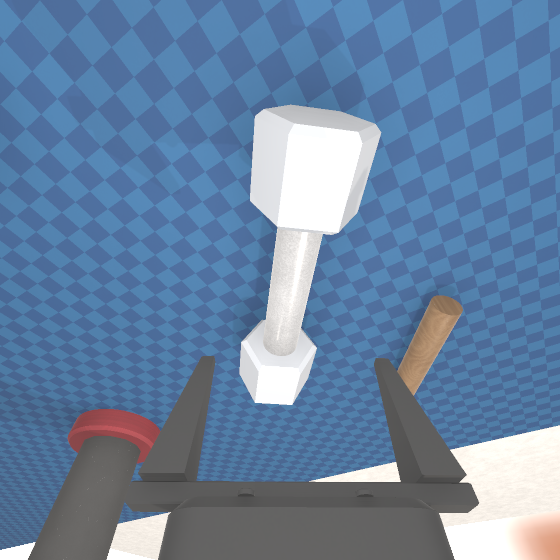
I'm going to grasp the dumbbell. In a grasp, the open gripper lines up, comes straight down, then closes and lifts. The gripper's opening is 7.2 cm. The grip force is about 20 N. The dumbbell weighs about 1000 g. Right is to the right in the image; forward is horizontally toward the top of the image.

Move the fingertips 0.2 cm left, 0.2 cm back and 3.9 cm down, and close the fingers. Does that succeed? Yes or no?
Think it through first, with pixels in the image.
Open fingertips: [223, 301] and [353, 303]
Their height above the table: 4.0 cm
Way in: clear.
Between the pads: nothing. They close 0.5 cm short of it.
Answer: No

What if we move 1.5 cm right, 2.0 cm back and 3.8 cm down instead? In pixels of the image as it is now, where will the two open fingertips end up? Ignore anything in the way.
[255, 327] and [377, 329]

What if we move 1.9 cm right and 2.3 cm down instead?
[260, 321] and [401, 323]
